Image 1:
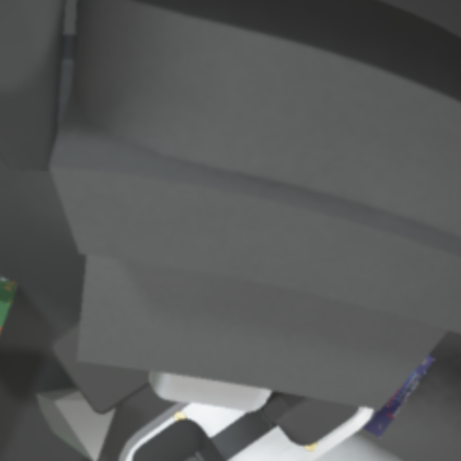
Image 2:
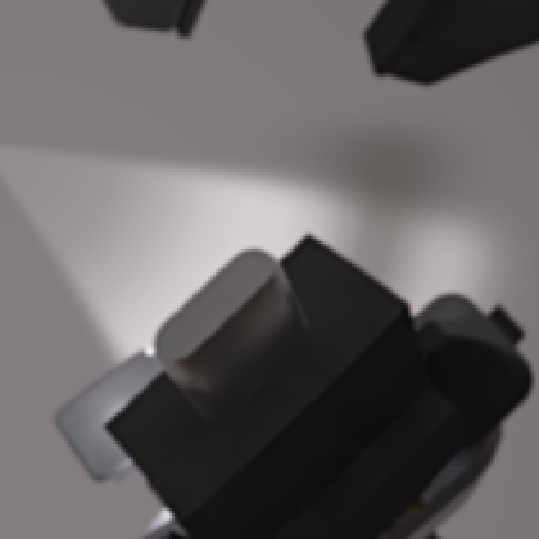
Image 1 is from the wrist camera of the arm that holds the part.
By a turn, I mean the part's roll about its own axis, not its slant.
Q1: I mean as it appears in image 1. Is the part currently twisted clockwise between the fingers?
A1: Yes
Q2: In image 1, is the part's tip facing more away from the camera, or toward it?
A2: Away
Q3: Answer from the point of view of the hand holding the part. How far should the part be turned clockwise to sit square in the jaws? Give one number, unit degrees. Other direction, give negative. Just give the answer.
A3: -5.5
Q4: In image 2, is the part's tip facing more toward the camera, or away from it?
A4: Toward
